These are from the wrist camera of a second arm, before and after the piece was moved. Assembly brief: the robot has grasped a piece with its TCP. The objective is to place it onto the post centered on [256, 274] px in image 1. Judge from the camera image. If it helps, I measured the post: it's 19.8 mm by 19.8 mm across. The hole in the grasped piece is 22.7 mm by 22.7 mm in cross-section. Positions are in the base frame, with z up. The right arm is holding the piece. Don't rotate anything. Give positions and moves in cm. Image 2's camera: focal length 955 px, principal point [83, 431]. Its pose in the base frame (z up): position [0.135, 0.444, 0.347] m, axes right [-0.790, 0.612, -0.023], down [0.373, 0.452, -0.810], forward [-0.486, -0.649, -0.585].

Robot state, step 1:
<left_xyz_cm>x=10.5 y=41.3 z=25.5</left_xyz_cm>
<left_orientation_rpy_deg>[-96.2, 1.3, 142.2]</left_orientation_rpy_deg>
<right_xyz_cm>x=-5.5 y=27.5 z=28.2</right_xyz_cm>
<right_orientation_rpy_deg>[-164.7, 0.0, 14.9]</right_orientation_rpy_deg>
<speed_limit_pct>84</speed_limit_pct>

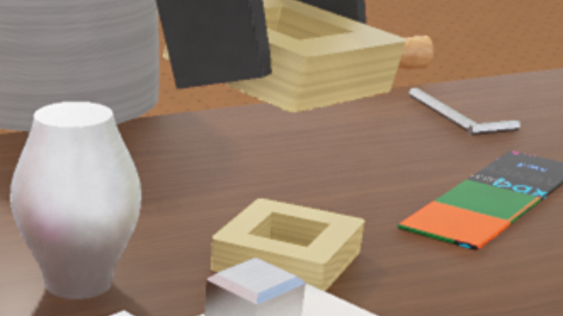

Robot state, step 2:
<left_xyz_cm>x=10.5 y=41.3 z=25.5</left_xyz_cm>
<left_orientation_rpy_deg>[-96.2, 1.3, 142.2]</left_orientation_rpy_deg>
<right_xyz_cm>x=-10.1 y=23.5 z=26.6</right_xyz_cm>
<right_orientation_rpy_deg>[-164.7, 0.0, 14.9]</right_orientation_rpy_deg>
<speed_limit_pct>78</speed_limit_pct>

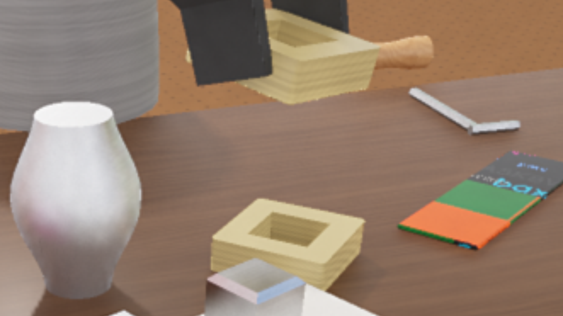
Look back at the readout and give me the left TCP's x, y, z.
x=10.5 y=41.3 z=25.5
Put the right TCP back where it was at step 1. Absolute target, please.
x=-5.5 y=27.5 z=28.2
